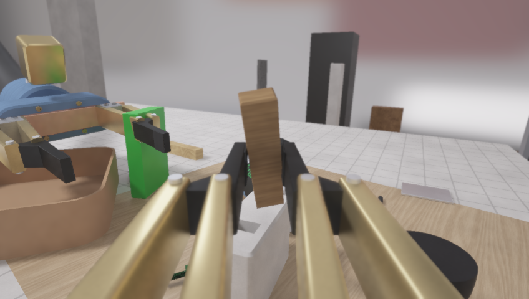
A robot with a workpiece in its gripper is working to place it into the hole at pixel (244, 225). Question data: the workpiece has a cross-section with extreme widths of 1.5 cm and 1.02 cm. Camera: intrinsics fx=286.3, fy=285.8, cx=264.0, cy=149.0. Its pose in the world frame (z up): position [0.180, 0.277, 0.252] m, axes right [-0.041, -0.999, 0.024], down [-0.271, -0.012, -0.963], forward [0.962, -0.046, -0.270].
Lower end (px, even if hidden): [268, 199]
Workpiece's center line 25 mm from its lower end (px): [265, 167]
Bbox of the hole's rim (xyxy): [227, 218, 261, 233]
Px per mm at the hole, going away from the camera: 1.0
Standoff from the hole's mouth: 12 mm
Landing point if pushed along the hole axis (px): [268, 219]

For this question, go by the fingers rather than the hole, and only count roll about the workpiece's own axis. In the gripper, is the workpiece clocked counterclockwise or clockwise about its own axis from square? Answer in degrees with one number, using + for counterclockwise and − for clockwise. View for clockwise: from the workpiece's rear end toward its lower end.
10

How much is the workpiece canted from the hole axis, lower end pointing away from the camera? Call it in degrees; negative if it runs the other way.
25

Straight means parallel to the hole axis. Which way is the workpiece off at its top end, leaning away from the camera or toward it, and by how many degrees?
Toward the camera, 25°

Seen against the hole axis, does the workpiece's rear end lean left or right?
Left

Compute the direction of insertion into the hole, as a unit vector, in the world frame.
[0.00, 0.00, -1.00]

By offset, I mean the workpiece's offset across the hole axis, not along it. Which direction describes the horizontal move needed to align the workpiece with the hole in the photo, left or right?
Left

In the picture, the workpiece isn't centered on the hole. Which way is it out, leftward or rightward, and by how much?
Rightward, 13 mm

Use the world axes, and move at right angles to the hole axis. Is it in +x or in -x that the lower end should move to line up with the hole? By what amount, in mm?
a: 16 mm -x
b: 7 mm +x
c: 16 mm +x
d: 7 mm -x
d

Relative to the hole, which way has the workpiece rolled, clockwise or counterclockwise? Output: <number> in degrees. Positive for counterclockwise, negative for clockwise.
30

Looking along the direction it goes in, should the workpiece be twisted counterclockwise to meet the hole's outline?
No.

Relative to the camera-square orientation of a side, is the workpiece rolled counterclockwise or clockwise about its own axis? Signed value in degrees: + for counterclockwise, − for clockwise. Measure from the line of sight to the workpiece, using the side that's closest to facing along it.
6

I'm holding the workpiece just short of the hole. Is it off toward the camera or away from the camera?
It's off away from the camera.

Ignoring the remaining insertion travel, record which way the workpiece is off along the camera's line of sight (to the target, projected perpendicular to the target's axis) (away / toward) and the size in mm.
Away, 7 mm
